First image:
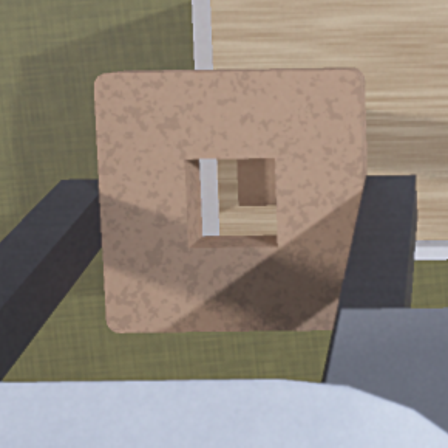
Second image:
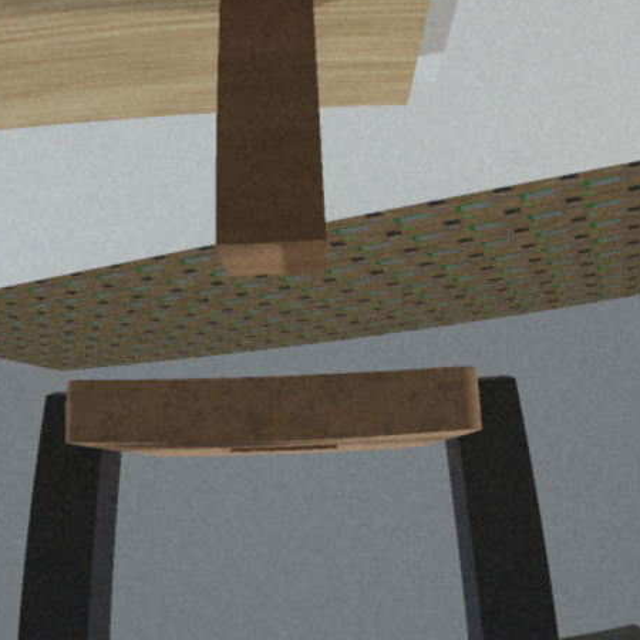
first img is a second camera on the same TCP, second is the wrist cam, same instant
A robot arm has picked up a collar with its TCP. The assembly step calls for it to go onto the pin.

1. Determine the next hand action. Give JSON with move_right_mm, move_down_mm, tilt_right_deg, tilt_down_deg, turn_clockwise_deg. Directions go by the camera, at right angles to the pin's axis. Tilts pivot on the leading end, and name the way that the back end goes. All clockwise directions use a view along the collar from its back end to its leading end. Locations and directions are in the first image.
{"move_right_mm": 0.1, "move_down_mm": 0.0, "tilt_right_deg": 0, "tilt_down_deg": 0, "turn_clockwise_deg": 0}
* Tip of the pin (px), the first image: [272, 170]
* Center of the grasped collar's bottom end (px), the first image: [243, 193]
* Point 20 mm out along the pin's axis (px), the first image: [245, 192]
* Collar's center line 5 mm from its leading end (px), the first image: [235, 200]
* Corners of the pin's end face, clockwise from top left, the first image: [235, 136], [306, 135], [308, 205], [238, 206]
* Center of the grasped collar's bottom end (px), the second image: [279, 399]
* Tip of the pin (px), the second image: [274, 259]
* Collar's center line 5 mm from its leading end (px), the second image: [280, 433]
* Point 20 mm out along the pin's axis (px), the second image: [278, 391]
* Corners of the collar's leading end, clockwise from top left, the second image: [61, 379], [480, 364], [420, 406], [154, 416]
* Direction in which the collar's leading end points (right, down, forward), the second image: [-0.04, -0.94, 0.33]
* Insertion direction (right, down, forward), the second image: [-0.04, -0.94, 0.33]
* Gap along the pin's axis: 21 mm
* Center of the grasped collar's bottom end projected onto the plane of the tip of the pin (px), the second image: [274, 259]
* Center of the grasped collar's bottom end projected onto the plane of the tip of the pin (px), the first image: [272, 170]
